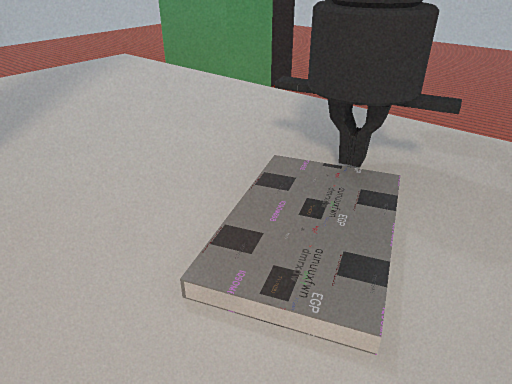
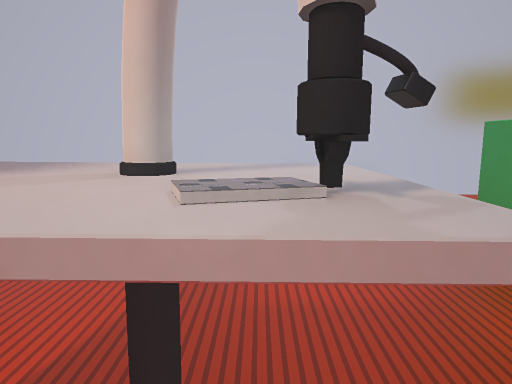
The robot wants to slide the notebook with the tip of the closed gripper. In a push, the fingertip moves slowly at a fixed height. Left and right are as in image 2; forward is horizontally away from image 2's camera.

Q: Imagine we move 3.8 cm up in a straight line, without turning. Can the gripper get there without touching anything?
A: Yes
